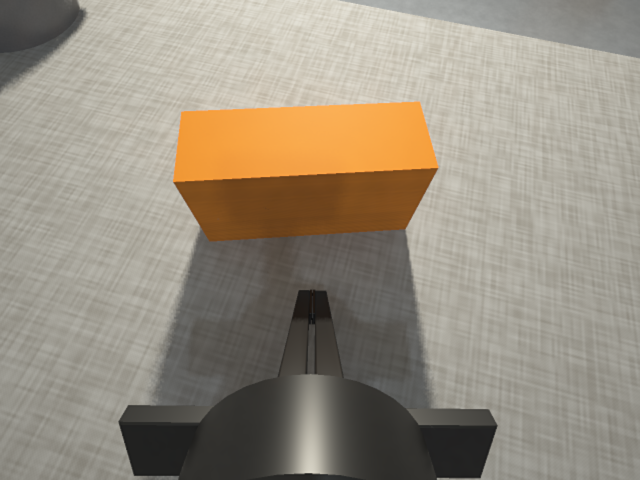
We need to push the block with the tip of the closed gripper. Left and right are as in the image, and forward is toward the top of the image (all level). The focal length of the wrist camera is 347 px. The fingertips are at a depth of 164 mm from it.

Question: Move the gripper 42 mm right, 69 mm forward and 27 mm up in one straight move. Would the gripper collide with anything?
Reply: Yes

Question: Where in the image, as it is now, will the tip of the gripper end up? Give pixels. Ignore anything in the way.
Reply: [399, 142]

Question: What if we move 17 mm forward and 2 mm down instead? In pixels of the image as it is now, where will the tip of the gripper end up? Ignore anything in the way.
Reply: [313, 263]
